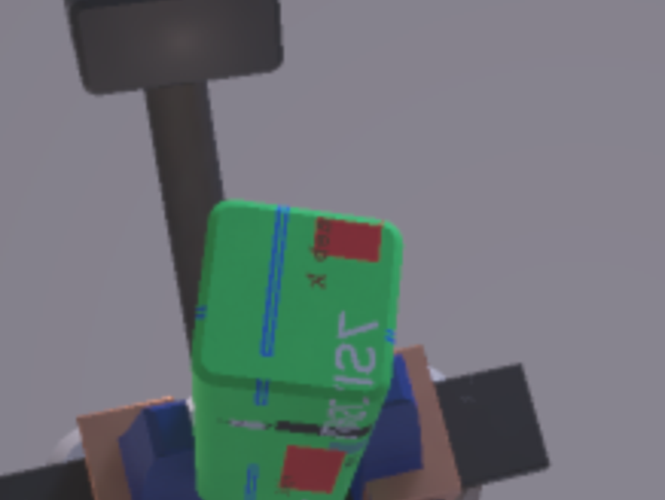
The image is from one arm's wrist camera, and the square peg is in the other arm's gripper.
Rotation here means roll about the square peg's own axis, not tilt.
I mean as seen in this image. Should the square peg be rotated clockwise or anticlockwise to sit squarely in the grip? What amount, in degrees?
anticlockwise, 20 deg
